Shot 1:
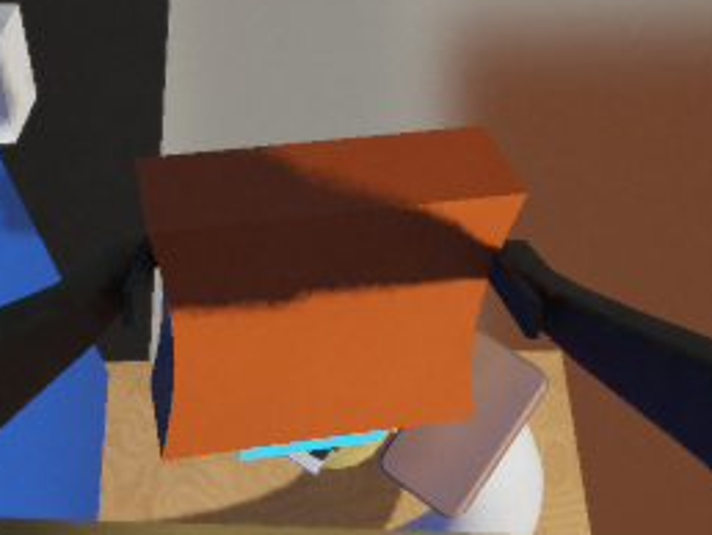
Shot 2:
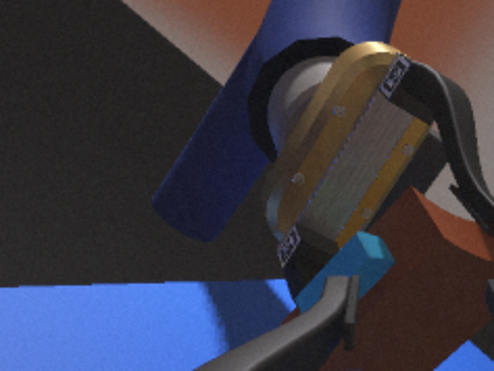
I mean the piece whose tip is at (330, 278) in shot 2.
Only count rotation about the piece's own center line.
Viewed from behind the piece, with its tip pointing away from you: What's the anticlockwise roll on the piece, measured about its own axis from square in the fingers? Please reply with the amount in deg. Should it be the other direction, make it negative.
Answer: 12
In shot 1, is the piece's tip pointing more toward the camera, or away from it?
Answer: Away
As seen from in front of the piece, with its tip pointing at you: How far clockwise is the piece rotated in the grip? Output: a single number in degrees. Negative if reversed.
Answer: 12
